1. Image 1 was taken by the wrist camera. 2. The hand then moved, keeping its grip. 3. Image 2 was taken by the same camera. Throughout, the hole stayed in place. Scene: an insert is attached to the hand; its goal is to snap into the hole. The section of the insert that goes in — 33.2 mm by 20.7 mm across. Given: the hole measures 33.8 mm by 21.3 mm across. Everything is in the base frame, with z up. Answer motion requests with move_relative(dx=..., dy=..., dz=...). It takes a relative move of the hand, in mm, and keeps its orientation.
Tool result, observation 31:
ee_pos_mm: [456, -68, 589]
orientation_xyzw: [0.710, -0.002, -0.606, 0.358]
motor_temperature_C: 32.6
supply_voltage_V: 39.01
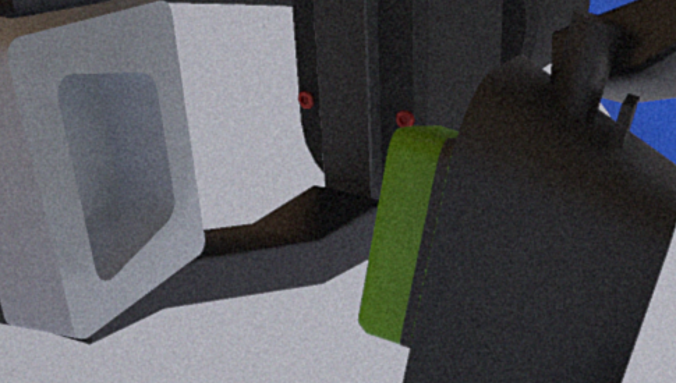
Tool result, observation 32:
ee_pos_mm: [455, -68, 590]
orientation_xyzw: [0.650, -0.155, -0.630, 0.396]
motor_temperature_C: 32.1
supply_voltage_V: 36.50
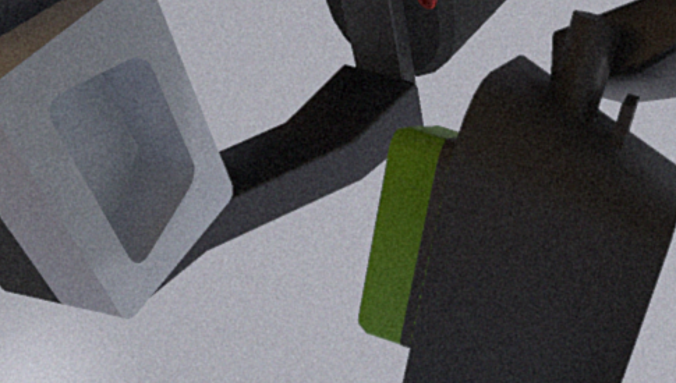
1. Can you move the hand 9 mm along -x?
move_relative(dx=-9, dy=0, dz=0)
